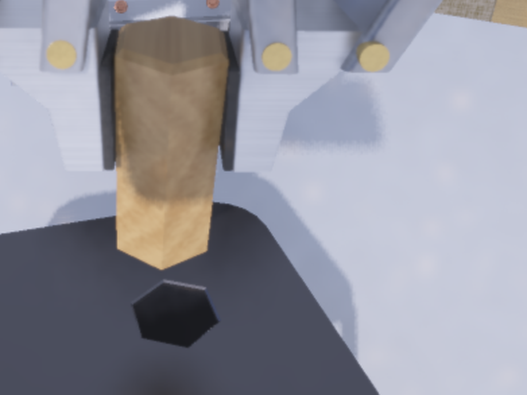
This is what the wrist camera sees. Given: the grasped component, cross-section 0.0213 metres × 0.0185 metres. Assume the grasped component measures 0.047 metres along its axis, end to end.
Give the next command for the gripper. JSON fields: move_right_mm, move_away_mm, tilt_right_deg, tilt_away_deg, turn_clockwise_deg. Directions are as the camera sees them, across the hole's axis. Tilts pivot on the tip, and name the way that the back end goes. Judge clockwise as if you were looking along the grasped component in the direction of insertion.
{"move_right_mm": 3.0, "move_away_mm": 3.3, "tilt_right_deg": -2, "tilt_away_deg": 7, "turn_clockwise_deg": -15}
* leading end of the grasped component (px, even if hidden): (162, 234)
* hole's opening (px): (175, 311)
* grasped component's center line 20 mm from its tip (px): (165, 162)
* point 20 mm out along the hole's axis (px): (175, 246)
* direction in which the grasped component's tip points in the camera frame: [-0.06, 0.82, 0.56]
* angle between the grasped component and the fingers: 8 deg
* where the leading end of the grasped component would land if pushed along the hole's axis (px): (162, 322)
